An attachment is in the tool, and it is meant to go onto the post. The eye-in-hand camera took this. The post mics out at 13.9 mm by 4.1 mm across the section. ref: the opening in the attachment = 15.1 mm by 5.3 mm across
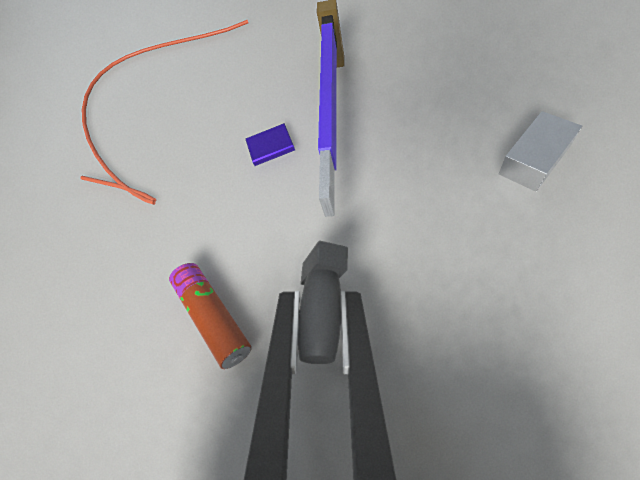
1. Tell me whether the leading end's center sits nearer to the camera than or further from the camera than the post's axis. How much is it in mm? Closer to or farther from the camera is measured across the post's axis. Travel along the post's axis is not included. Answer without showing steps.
4.8 mm further
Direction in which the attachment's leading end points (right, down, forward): [0.07, -0.87, 0.50]
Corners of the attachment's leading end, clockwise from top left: (318, 239), (348, 246), (328, 268), (302, 263)
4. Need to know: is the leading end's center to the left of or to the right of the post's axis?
Left
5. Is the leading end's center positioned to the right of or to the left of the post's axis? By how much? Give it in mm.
0.8 mm left
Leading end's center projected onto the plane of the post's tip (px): (324, 213)
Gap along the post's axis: 19.6 mm
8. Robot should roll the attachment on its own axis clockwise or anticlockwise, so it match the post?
anticlockwise
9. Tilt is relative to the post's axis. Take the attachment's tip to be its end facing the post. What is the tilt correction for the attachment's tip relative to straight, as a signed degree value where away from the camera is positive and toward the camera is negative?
-2°
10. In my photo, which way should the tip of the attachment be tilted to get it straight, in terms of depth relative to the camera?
Toward the camera
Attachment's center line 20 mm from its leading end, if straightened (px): (323, 303)
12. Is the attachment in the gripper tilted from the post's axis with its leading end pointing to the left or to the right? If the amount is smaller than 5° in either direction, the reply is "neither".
neither
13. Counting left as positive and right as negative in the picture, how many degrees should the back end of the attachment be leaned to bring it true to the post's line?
-3°
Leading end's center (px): (324, 255)
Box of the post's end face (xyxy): [318, 197, 334, 216]
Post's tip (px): (327, 207)
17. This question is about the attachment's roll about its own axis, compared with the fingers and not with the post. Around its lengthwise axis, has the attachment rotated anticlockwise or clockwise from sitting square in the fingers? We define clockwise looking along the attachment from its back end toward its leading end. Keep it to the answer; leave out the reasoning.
Clockwise
